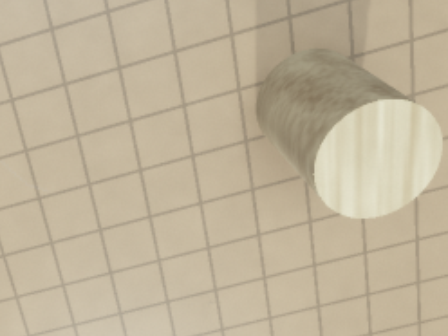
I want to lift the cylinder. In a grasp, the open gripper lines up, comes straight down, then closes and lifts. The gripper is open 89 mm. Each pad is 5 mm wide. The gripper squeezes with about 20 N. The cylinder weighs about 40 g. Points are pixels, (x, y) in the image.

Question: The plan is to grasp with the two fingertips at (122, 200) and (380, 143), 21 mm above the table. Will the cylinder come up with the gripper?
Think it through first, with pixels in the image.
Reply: Way in: clear.
The fingers overlap it by 42 mm from their tips.
They only catch its edge, so the first finger pushes it aside.
Answer: No.
